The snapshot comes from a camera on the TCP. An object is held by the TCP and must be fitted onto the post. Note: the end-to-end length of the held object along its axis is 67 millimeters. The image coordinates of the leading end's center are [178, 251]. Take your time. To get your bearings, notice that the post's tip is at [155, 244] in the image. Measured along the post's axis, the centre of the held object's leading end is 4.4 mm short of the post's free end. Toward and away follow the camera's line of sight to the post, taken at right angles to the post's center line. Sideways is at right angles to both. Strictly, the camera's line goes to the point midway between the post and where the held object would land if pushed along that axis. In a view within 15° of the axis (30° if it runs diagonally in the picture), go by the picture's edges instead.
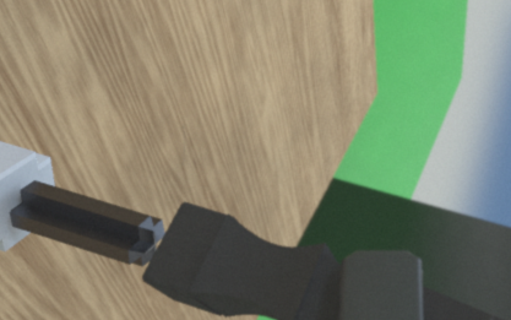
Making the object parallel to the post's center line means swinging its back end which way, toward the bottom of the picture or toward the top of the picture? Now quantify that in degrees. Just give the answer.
0°

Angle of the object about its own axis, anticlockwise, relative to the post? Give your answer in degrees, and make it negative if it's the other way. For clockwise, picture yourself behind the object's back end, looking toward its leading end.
33

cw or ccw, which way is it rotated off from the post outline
ccw

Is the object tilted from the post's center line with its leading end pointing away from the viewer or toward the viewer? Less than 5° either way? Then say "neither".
neither
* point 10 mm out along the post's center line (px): [208, 260]
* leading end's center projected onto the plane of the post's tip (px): [155, 244]
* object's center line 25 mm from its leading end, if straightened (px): [315, 294]
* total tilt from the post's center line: 1°
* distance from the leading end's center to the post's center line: 0.1 mm
